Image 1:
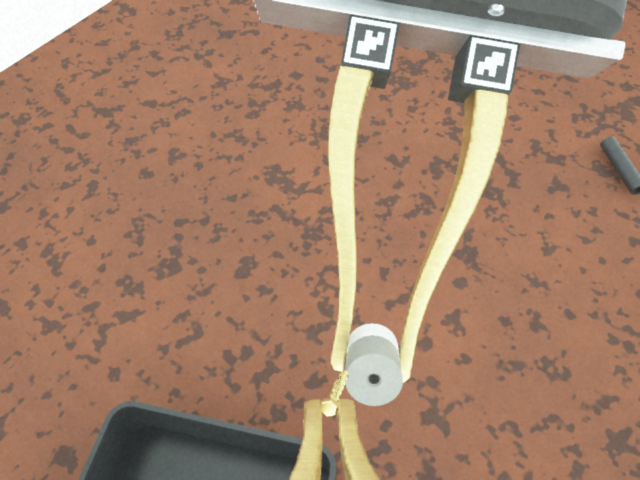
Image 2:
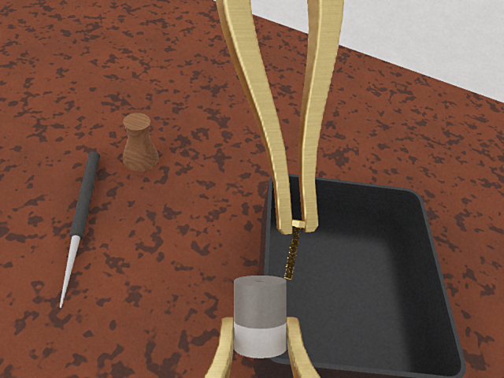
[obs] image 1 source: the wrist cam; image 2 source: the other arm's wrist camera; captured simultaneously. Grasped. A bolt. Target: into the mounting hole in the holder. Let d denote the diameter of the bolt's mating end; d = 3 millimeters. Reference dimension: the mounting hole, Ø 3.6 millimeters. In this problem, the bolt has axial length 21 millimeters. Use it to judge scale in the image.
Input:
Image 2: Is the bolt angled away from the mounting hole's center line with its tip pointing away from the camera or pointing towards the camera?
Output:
Towards
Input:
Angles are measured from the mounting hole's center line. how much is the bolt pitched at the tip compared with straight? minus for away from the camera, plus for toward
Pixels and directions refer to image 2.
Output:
+2.6°
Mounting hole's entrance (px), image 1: (373, 380)
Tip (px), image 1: (344, 374)
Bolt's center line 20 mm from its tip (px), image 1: (329, 407)
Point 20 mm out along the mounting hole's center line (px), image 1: (375, 415)
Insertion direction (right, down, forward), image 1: [0.07, -0.25, 0.96]
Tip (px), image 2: (287, 278)
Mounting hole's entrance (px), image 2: (260, 280)
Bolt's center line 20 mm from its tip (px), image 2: (298, 222)
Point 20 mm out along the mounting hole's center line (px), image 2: (260, 224)
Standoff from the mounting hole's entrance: 1 mm
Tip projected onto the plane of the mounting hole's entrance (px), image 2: (287, 280)
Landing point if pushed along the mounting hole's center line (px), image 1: (344, 373)
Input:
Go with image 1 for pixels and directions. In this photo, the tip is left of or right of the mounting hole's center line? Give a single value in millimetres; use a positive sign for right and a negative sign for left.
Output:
-9
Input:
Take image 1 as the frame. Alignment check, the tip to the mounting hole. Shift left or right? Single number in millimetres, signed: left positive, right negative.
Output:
-9
